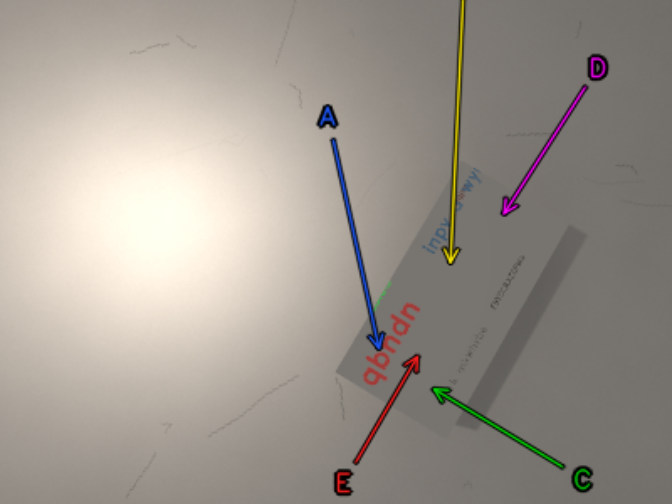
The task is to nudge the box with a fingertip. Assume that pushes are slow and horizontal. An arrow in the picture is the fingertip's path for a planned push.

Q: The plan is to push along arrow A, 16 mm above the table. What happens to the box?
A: It slides, and turns counterclockwise by about 20° (seen from above).
